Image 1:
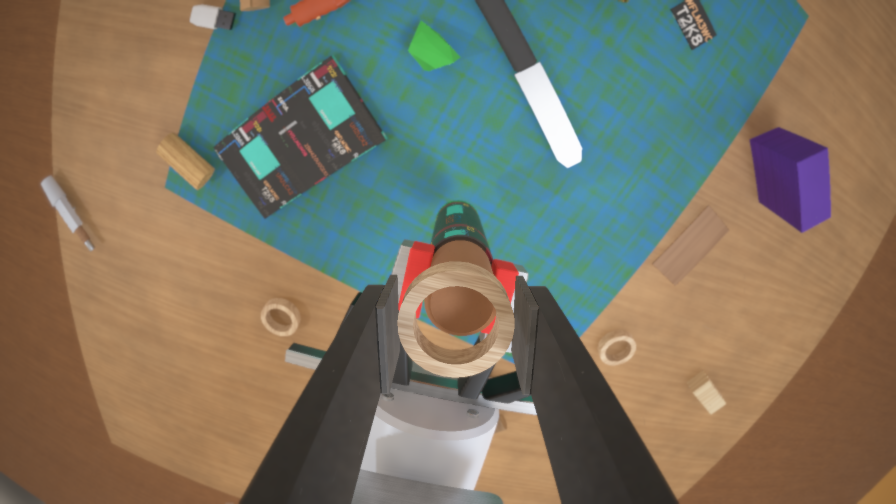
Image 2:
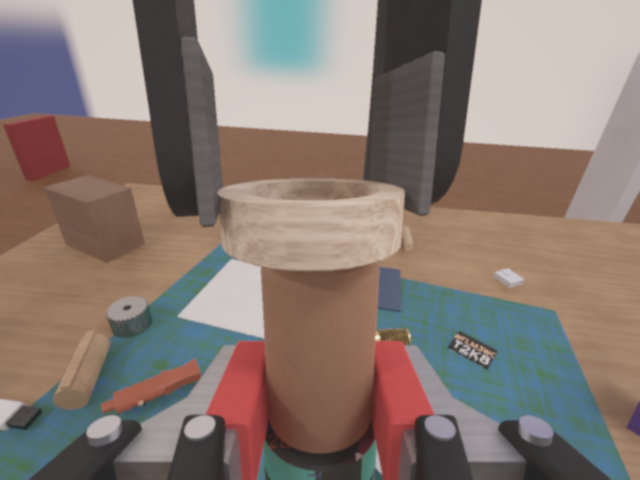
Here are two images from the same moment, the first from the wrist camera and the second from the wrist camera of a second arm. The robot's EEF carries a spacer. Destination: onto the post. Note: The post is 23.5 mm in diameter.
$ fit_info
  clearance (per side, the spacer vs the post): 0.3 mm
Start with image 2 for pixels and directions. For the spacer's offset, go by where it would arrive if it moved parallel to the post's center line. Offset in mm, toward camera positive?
1.8 mm
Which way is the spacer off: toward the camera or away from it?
Toward the camera, 1.8 mm.
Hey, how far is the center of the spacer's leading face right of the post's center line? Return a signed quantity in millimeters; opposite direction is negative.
-1.5
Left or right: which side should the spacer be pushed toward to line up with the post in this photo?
right
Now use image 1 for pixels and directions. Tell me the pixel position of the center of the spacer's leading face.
[455, 313]
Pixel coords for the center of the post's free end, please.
[462, 304]
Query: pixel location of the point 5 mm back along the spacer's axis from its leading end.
[456, 320]
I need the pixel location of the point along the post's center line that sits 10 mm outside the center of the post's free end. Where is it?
[462, 316]
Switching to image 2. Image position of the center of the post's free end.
[319, 256]
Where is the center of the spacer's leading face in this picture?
[312, 238]
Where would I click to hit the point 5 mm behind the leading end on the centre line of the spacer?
[311, 213]
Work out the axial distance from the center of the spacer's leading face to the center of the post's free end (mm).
4.2 mm
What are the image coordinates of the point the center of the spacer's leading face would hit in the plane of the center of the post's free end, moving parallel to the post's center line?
[312, 259]
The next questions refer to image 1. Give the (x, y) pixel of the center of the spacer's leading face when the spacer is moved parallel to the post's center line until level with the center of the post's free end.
[455, 308]
